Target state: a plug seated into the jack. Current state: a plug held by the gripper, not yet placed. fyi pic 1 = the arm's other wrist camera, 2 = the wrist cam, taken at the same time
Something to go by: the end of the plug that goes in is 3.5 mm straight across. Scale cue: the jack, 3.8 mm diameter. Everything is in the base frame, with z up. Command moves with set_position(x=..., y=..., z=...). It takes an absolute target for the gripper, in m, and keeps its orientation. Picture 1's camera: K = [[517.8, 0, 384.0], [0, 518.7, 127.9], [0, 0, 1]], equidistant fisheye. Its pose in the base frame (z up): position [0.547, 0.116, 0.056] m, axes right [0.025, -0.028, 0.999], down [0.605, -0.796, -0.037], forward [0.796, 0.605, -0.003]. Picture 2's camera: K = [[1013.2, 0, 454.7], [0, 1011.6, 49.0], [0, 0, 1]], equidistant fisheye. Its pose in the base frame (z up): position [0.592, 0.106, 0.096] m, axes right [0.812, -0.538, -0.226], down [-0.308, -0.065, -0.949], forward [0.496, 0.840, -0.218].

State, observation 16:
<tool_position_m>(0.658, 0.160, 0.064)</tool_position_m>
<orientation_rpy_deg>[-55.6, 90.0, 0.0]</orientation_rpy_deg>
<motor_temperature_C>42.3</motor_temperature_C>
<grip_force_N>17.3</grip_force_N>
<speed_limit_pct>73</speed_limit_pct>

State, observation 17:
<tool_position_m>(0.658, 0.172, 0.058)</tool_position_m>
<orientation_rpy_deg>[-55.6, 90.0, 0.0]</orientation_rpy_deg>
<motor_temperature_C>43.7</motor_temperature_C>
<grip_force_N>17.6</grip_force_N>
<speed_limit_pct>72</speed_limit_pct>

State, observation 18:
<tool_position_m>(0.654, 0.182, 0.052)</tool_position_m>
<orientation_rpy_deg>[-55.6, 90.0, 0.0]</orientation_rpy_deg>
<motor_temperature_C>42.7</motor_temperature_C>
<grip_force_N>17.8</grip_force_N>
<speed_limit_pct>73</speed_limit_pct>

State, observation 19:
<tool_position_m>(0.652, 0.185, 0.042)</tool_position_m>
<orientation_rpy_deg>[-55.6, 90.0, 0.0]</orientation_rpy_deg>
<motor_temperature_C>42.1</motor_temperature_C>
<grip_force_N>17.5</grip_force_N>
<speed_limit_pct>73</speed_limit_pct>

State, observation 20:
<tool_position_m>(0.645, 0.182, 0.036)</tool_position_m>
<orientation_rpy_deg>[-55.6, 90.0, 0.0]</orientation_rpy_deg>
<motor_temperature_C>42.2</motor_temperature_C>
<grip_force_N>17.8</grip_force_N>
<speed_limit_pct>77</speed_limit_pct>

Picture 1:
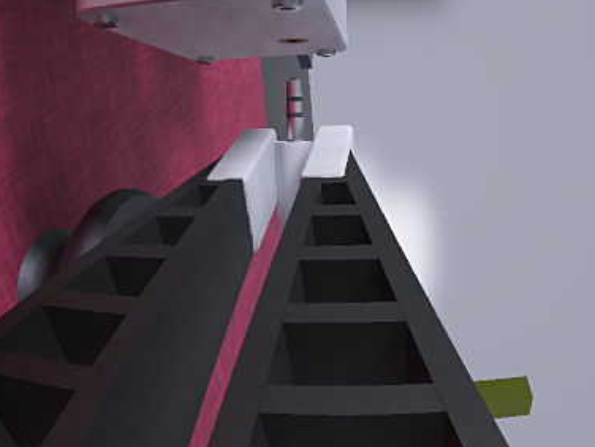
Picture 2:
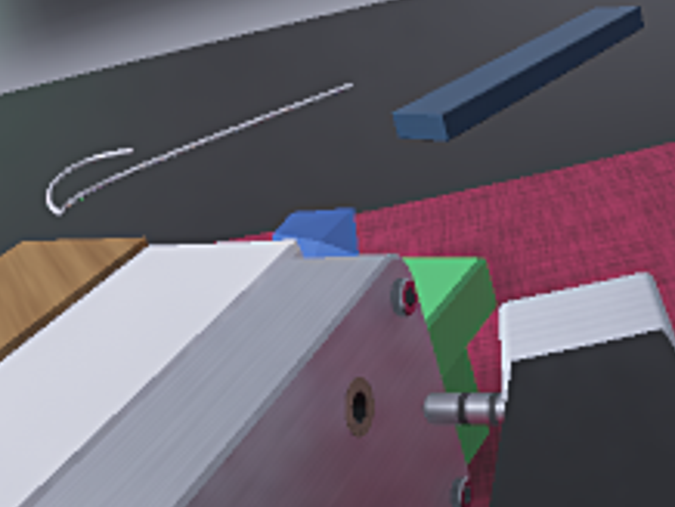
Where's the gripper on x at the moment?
0.645
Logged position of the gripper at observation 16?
(0.658, 0.160, 0.064)
